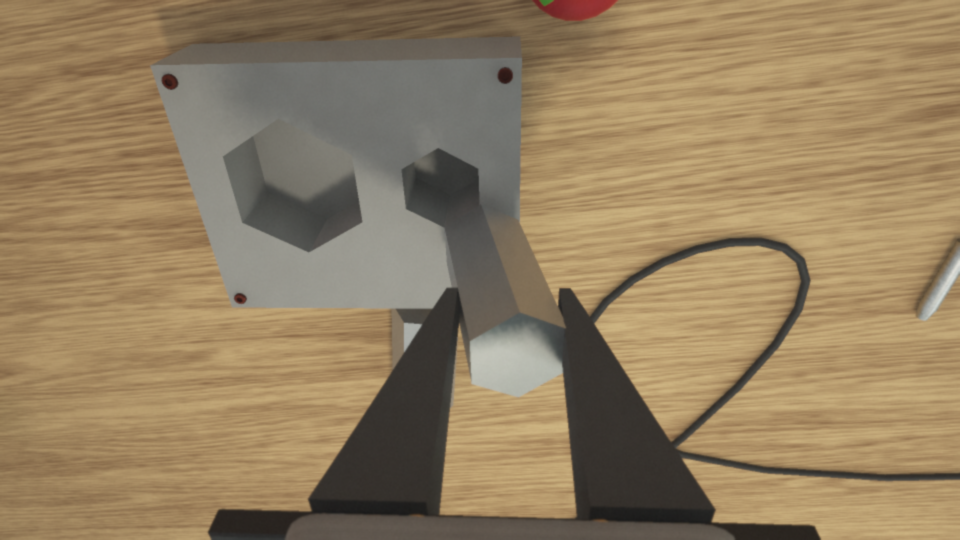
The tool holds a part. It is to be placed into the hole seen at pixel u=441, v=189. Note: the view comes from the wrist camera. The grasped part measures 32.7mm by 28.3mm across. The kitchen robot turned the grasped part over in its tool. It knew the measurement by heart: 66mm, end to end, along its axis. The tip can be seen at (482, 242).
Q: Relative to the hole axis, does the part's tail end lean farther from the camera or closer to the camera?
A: closer

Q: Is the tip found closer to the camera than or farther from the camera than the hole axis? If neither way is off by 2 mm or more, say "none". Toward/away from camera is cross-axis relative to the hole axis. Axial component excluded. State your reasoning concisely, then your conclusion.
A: Tip at (482, 242), hole at (441, 189)
Gap along the axis ≈ 8.2 mm
Pushed straight in, it lands at (482, 231)
Its miss has a component of 35.4 px farther from the camera
Scale that way ≈ 2.27 px/mm
Offset = 35.4 / 2.27 = 15.6 mm
Answer: farther

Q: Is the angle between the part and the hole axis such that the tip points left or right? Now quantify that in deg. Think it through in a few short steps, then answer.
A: Tip at (482, 242)
50 mm back along its center line: (507, 322)
If it were straight, that would be at (475, 324)
The difference has a component of 31.3 px right
At about 3.19 px/mm, that's 31.3 / 3.19 = 9.8 mm
Its tail end leans asin(9.8 / 50) = 11° that way, so its tip points left
Answer: 11° left

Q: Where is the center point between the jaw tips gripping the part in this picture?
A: (508, 302)

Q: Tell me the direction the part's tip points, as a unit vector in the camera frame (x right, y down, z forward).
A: [-0.15, -0.54, 0.83]

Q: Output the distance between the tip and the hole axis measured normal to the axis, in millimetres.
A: 24.1
